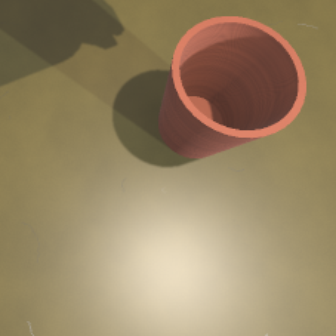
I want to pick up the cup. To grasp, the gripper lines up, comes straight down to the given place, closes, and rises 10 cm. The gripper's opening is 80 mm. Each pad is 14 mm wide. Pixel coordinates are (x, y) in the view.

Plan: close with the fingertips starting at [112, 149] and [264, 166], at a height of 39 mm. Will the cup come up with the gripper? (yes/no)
no
